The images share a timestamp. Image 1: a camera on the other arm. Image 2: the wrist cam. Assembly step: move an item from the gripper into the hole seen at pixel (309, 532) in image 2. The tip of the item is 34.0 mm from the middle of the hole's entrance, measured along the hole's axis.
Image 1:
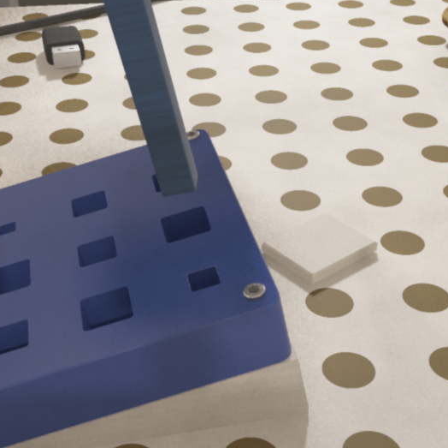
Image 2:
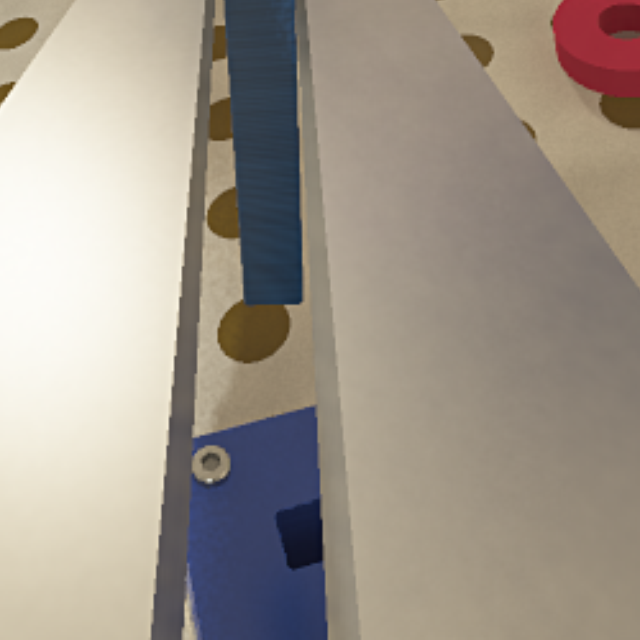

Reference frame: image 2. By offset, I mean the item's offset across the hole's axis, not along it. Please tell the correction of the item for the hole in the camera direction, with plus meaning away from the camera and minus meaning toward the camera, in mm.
-10.4 mm
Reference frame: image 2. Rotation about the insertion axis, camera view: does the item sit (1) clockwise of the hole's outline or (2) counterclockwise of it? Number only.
1
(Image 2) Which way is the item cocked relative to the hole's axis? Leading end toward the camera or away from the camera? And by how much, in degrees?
away, 1 degree
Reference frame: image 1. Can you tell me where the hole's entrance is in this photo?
(203, 278)
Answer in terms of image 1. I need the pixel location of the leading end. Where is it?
(180, 185)
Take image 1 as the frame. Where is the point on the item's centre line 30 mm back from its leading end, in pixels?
(142, 51)
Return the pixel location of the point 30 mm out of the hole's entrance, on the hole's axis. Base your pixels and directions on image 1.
(174, 176)
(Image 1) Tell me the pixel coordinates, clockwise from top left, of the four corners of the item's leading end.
(165, 179), (197, 173), (195, 191), (162, 197)
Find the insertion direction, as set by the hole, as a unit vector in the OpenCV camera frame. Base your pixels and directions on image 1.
[0.22, 0.76, 0.61]
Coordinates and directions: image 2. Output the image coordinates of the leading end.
(273, 279)
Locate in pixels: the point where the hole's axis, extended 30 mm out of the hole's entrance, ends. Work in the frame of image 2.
(303, 376)
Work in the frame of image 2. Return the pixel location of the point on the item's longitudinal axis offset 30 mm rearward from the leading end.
(264, 89)
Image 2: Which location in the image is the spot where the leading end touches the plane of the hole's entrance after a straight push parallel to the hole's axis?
(282, 455)
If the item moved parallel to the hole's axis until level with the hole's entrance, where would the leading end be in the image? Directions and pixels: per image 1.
(214, 304)
